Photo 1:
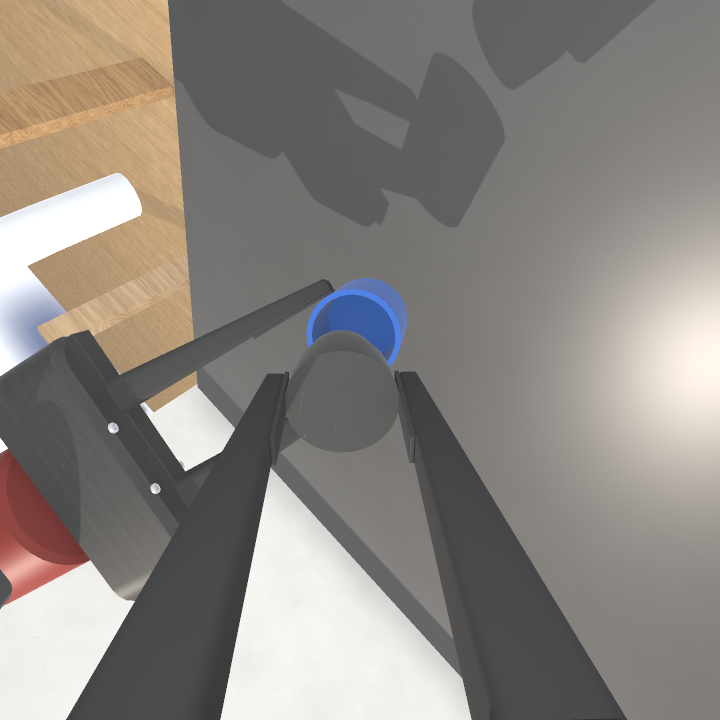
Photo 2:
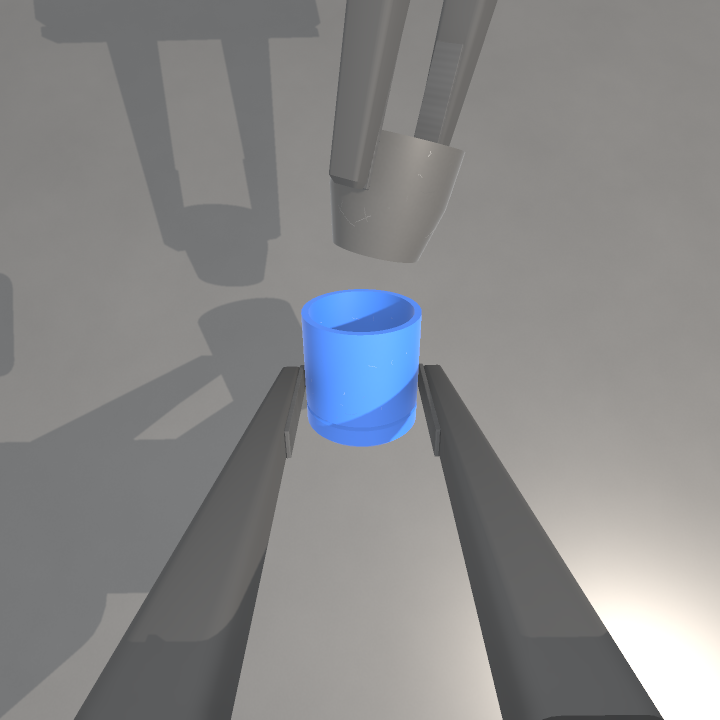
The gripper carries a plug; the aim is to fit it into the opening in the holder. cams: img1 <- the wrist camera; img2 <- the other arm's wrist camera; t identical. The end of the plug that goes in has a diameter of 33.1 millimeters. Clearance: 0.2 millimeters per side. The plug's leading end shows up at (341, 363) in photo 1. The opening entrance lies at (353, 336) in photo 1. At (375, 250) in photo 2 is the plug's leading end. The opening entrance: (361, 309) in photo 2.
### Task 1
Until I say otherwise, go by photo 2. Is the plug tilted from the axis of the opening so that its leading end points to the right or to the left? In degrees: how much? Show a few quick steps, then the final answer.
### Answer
Leading end at (375, 250)
30 mm back along its center line: (400, 139)
If it were straight, that would be at (376, 137)
The difference has a component of 24.4 px to the right
At about 3.77 px/mm, that's 24.4 / 3.77 = 6.5 mm
Its back end leans asin(6.5 / 30) = 13° that way, so its leading end points to the left
Answer: left, 13°
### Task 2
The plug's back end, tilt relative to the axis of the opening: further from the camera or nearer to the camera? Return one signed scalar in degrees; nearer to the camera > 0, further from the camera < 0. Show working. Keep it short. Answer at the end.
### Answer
If it were straight, the plug would be seen about 74° from end-on
It's seen about 80° from end-on
Its back end leans 80 - 74 = 6° further from the camera, so its leading end points nearer to the camera
Answer: -6
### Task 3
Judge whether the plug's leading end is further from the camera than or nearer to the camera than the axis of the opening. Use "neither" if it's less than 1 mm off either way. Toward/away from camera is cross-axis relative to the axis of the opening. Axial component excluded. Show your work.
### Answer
Photo 2: leading end at (375, 250), opening at (361, 309)
Photo 1: leading end at (341, 363), opening at (353, 336)
Let g be the gap along the axis, d the offset away from photo 2's camera, and s the offset to the right in photo 2
s ≈ 4.2 mm
In photo 2 it looks 17.2 mm out along the axis: 0.93 g + 0.38 d - 0.01 s = 17.2
In photo 1 it looks 10.0 mm out along the axis: 0.28 g - 0.88 d + 0.39 s = 10.0
Solving: g = 19.8 mm, d = -3.2 mm
Answer: nearer
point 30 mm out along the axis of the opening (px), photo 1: (338, 356)
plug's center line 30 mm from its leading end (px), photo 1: (342, 402)
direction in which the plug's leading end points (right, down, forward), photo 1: [-0.04, -0.40, 0.92]
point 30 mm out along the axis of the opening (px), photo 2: (361, 212)
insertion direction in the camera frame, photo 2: [0.00, 0.88, 0.47]
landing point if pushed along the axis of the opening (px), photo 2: (374, 313)
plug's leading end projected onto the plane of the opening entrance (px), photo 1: (351, 349)
